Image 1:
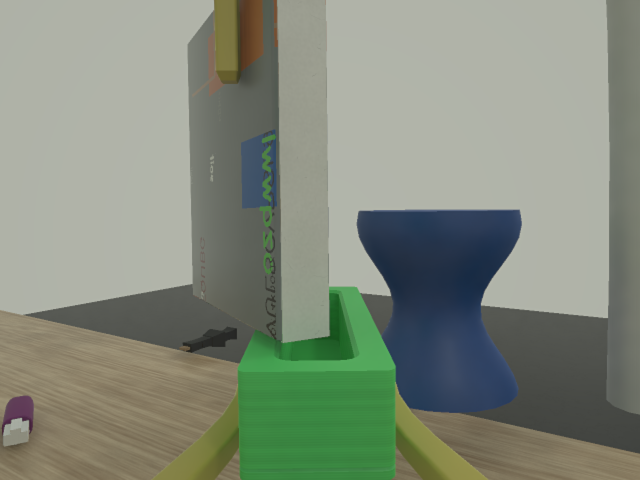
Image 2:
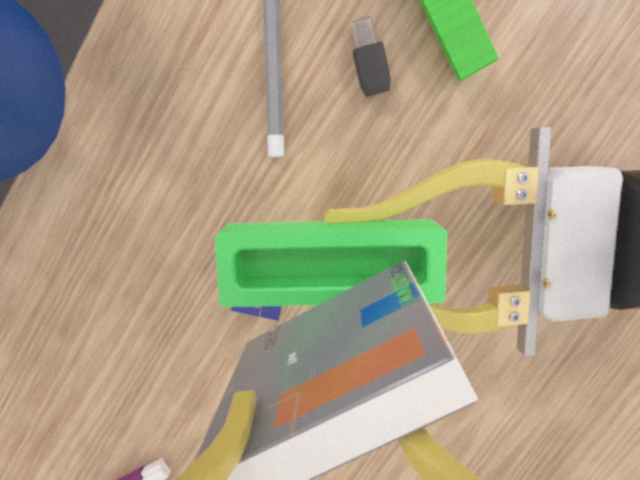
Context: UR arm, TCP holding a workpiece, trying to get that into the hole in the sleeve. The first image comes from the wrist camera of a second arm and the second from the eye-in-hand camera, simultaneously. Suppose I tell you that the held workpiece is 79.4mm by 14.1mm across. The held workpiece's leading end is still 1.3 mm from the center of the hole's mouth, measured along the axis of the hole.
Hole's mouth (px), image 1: (316, 315)
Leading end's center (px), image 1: (247, 311)
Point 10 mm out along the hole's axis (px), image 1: (315, 282)
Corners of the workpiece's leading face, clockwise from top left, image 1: (193, 295), (227, 292), (330, 335), (280, 342)
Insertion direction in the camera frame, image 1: [0.01, 1.00, 0.07]
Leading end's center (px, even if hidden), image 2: (330, 315)
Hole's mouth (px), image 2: (331, 268)
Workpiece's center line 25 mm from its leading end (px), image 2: (329, 339)
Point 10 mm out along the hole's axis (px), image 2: (331, 275)
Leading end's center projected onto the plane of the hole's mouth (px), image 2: (330, 314)
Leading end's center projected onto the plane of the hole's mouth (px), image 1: (247, 315)

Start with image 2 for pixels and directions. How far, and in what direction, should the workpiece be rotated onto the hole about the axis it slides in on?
28.1 degrees clockwise

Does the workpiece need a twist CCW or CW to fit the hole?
It needs a 28.1° twist CW.

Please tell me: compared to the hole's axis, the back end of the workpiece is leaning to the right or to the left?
Left

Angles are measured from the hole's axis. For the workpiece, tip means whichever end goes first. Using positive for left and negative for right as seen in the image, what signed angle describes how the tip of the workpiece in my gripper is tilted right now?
-1.7°

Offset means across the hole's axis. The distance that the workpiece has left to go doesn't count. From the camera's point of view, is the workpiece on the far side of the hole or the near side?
The far side

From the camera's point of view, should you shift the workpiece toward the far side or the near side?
The near side

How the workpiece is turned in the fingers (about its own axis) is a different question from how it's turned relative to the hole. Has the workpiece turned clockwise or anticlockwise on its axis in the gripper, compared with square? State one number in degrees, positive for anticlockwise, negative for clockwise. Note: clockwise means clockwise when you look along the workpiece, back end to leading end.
+28.1
